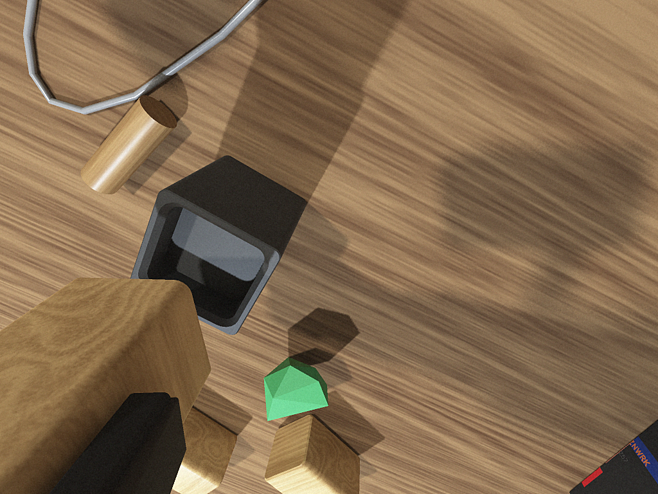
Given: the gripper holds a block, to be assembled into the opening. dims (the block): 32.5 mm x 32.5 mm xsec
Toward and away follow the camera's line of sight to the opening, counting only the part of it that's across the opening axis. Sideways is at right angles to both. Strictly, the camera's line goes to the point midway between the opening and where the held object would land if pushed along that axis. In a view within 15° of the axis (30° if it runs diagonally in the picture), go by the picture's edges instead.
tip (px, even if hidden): (146, 327)
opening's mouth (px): (201, 270)
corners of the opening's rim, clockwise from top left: (168, 203), (267, 257), (228, 326), (141, 282)
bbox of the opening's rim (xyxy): [141, 203, 267, 326]
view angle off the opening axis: 40 deg
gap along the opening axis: 24.2 mm
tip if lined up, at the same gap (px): (160, 317)
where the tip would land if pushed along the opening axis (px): (188, 280)
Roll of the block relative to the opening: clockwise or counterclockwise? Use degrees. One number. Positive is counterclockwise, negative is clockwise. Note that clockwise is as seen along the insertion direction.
32
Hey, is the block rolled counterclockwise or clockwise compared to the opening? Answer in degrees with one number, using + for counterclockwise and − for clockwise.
32
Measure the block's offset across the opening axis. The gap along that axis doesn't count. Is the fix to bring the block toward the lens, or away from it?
Toward the lens, 6.5 mm.
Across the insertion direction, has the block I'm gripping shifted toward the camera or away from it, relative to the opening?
It has shifted away from the camera.
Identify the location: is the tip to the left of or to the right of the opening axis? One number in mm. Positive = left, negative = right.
0.9
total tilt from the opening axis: 0 deg
